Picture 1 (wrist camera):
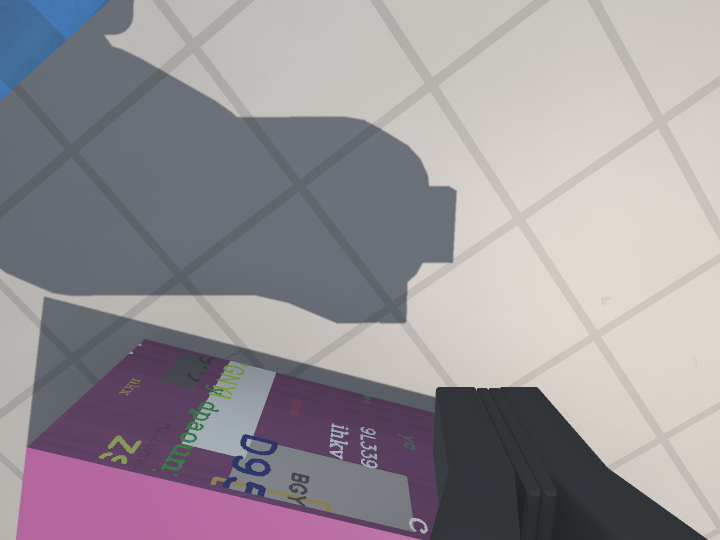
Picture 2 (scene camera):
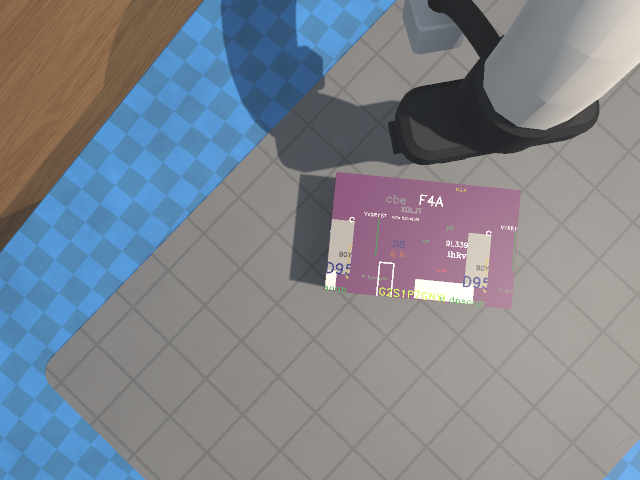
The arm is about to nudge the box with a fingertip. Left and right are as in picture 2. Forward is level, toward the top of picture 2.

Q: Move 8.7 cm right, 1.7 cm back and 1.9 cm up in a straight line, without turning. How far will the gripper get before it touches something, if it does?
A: All the way
